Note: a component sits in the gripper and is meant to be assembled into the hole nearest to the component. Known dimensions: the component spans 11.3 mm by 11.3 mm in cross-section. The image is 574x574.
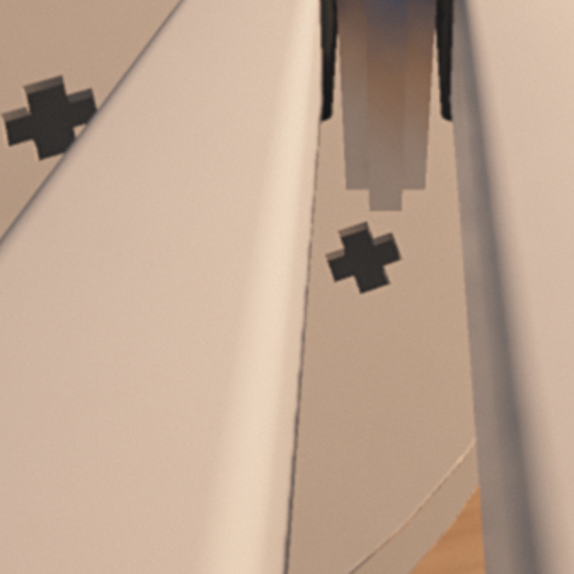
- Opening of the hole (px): [363, 257]
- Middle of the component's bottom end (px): [385, 176]
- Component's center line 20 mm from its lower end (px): [385, 102]
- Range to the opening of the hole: 20.3 cm
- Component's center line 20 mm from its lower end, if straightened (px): [385, 102]

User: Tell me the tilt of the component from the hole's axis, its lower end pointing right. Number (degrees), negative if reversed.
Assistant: 0

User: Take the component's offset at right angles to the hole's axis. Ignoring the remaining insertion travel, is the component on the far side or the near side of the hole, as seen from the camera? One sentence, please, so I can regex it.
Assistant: It is on the near side.

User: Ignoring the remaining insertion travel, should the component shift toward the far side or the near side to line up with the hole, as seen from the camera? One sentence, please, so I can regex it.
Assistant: It should shift toward the far side.

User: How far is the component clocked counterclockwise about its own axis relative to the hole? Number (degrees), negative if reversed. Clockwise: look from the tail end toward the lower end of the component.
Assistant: -20

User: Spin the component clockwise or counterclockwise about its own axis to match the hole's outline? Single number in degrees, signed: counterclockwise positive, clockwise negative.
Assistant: 20
